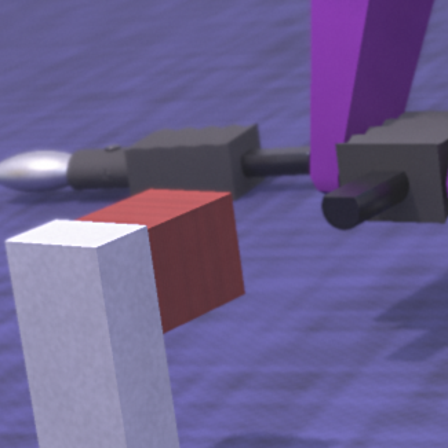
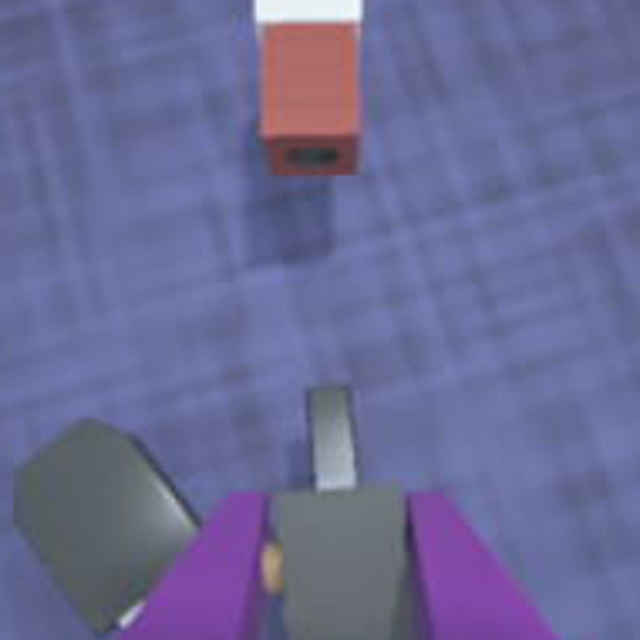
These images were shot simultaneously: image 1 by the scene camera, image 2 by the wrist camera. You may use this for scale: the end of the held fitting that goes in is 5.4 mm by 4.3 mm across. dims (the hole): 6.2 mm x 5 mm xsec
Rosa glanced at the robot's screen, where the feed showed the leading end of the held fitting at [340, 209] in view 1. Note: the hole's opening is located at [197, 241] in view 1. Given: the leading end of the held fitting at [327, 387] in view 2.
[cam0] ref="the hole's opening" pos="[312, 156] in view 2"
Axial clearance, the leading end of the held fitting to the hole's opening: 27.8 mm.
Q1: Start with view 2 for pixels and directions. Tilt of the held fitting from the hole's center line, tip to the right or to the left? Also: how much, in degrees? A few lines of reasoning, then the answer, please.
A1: Tip at [327, 387]
20 mm back along its center line: [343, 561]
If it were straight, that would be at [331, 562]
The difference has a component of 12.6 px to the right
At about 8.84 px/mm, that's 12.6 / 8.84 = 1.4 mm
Its back end leans asin(1.4 / 20) = 4° that way, so its tip points to the left
Answer: Left, 4°
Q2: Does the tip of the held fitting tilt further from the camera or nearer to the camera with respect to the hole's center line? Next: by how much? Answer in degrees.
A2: 0°
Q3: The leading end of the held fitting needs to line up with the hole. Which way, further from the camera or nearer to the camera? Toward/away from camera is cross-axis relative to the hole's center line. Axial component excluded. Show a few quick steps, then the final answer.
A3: View 2: tip at [327, 387], hole at [312, 156]
View 1: tip at [340, 209], hole at [197, 241]
Let g be the gap along the axis, d the offset away from view 2's camera, and s the offset to the right in view 2
s ≈ 1.2 mm
In view 2 it looks 26.8 mm out along the axis: 0.9 g + 0.44 d = 26.8
In view 1 it looks 3.4 mm across the axis (down is positive): 0.94 d - 0.35 s = 3.4
Solving: g = 27.8 mm, d = 4.1 mm
Answer: Nearer
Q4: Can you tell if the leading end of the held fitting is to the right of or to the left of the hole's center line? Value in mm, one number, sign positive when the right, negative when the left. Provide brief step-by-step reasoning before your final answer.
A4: Tip at [327, 387], hole at [312, 156]
Gap along the axis ≈ 27.8 mm
Pushed straight in, it lands at [322, 171]
Its miss has a component of 9.4 px to the right
Scale that way ≈ 8.04 px/mm
Offset = 9.4 / 8.04 = 1.2 mm
Answer: 1.2
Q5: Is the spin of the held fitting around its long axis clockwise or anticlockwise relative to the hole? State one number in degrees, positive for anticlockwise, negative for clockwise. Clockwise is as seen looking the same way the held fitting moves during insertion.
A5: 0
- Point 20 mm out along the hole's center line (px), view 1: [305, 193]
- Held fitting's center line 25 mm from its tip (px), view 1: [440, 156]
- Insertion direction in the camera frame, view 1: [-0.64, 0.30, -0.71]
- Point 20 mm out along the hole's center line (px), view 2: [315, 315]
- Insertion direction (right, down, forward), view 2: [-0.03, -0.97, 0.23]
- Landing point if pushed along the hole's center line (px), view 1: [194, 276]
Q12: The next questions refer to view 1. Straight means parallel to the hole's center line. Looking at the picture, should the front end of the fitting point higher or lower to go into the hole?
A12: higher
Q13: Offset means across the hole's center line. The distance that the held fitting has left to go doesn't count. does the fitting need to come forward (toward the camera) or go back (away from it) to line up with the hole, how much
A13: forward, 2.6 mm
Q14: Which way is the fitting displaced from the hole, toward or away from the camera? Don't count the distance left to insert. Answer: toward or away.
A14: away
